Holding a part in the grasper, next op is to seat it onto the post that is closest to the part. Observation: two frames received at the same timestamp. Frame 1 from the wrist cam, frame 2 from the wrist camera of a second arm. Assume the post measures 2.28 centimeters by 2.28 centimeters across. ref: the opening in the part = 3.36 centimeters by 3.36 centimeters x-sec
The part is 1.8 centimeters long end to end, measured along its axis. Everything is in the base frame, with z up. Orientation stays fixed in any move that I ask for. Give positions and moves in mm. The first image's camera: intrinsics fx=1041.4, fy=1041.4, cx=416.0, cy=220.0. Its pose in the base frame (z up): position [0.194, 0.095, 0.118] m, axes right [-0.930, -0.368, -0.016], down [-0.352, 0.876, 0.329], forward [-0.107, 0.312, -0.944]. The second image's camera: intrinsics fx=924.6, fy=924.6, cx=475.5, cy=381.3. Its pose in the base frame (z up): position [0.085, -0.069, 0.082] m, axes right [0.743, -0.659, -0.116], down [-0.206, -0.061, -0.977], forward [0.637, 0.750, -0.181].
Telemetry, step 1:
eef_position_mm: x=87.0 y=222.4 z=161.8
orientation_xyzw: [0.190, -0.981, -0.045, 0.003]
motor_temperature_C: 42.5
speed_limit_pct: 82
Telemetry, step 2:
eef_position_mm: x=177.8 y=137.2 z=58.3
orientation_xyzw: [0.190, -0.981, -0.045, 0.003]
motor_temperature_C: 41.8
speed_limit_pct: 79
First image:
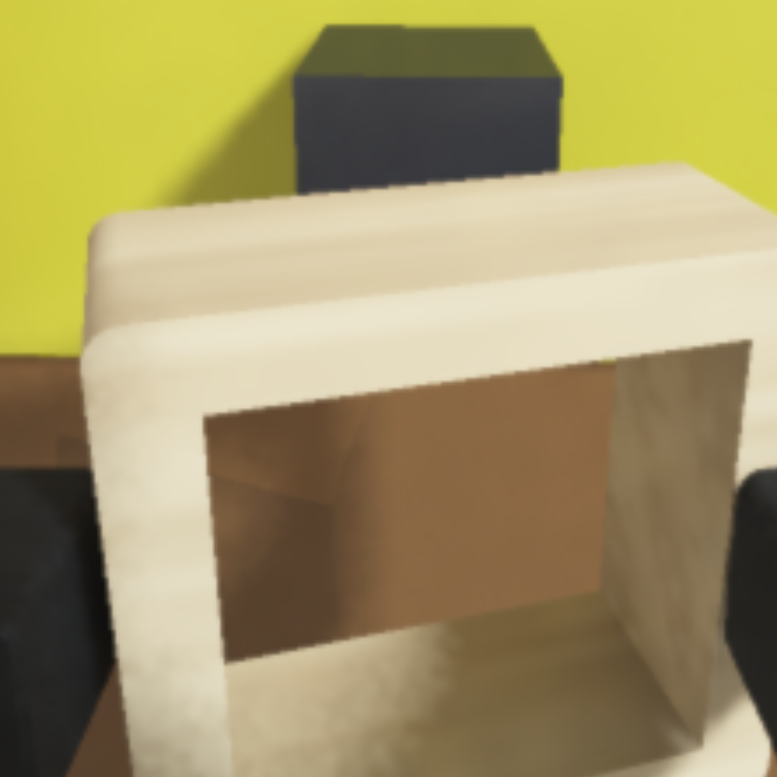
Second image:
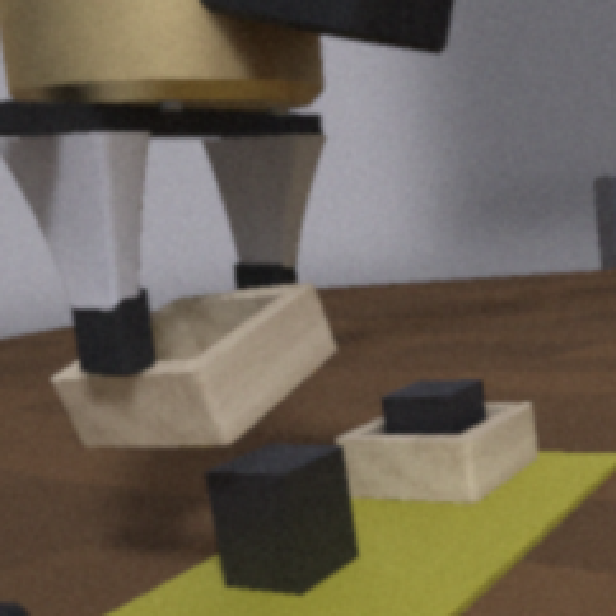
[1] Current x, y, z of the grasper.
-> x=177.8 y=137.2 z=58.3
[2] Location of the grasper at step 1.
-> x=87.0 y=222.4 z=161.8
